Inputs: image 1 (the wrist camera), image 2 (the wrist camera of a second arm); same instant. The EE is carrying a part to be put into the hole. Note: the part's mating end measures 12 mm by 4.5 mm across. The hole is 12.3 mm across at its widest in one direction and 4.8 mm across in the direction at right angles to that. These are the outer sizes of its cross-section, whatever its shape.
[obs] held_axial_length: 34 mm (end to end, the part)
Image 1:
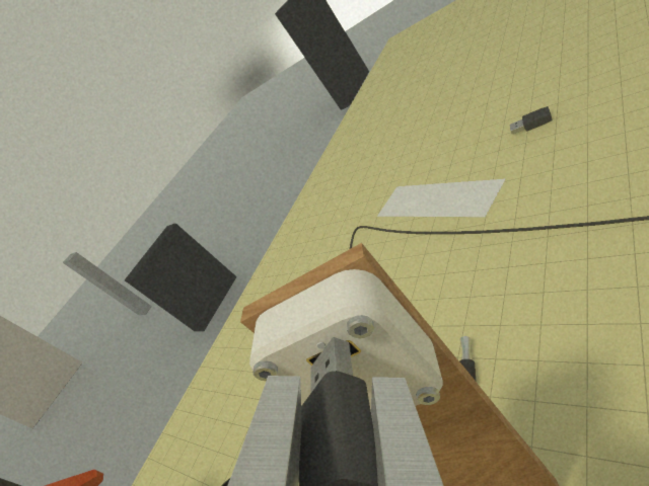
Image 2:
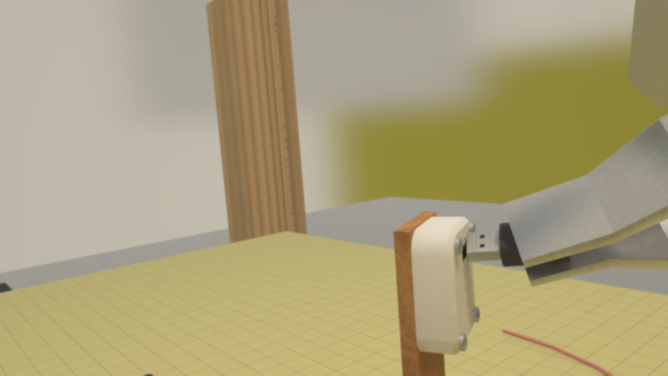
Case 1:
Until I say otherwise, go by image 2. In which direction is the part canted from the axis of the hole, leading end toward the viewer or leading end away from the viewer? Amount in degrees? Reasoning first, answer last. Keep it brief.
If it were straight, the part would be seen about 80° from end-on
It's seen about 84° from end-on
Its tail end leans 84 - 80 = 4° away from the viewer, so its leading end points toward the viewer
Answer: toward, 4 degrees
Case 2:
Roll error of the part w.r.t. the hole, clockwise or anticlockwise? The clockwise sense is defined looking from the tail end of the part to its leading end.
anticlockwise
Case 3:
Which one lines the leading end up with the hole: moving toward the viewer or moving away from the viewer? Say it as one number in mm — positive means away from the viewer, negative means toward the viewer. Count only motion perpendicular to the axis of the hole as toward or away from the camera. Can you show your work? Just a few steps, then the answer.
Image 2: leading end at (467, 246), hole at (465, 251)
Image 1: leading end at (329, 355), hole at (333, 355)
Let g be the gap along the axis, d the offset away from image 2's camera, and s the offset downward in image 2
s ≈ -1.6 mm
In image 2 it looks 0.7 mm out along the axis: 0.98 g + 0.18 d = 0.7
In image 1 it looks -1.0 mm across the axis (right is positive): 0.94 d + 0.34 s = -1.0
Solving: g = 0.8 mm, d = -0.5 mm
Answer: 0.5
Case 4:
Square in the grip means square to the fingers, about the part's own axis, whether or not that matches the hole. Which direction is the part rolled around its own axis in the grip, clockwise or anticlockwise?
clockwise
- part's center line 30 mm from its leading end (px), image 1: (337, 478)
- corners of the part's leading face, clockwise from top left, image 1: (332, 335), (349, 341), (326, 373), (310, 367)
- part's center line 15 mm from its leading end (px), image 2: (509, 244)
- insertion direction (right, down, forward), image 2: [-0.91, 0.02, 0.41]
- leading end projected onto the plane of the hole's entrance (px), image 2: (465, 246)
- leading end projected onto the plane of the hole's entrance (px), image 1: (329, 352)
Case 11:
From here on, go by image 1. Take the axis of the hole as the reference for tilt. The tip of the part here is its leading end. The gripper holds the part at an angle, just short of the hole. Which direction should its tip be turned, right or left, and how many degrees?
Right, 2 degrees
